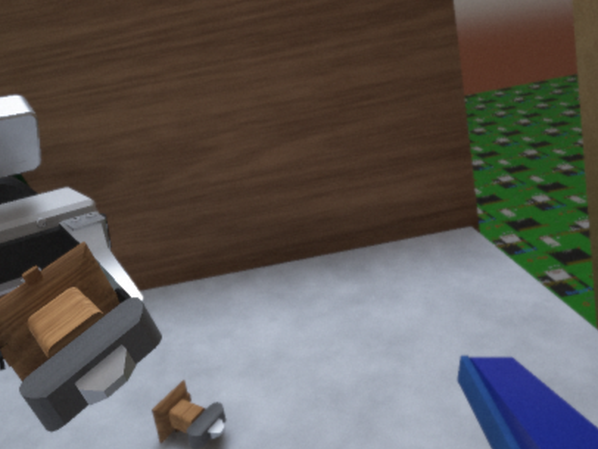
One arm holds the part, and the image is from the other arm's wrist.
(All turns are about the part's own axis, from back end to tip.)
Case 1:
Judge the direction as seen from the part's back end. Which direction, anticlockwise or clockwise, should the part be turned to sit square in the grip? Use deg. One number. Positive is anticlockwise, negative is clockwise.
18.8
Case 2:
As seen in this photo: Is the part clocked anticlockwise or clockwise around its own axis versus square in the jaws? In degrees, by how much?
18.8° anticlockwise
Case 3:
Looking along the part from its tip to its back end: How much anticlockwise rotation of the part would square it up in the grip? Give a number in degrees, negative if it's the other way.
-18.8
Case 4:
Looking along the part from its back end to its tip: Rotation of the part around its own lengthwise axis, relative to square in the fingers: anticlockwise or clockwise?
Clockwise
